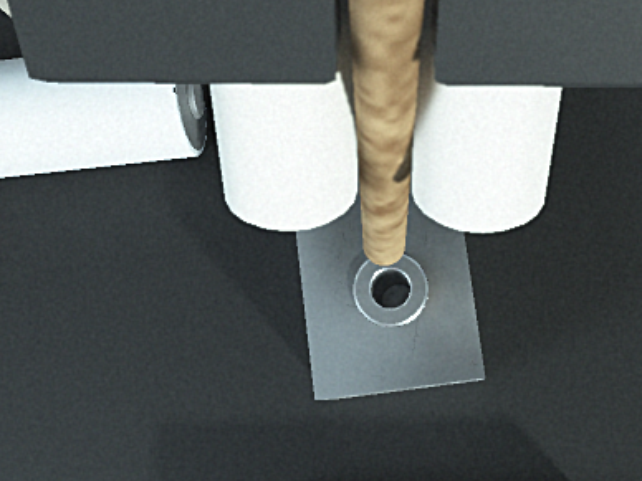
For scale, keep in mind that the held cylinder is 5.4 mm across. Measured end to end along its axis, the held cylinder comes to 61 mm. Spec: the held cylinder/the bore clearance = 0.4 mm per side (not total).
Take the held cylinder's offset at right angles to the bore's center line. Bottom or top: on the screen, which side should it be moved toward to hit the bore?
bottom
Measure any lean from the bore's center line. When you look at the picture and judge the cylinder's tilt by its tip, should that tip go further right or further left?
The tip should go further right.
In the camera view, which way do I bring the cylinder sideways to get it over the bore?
To the left
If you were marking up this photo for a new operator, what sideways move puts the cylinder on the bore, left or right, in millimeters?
Left, 1.0 mm
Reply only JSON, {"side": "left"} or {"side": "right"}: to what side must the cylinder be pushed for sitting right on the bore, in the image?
{"side": "left"}
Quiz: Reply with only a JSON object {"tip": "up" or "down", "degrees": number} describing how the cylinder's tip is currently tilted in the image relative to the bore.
{"tip": "down", "degrees": 9}
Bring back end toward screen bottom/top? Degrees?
Toward screen bottom, 9°
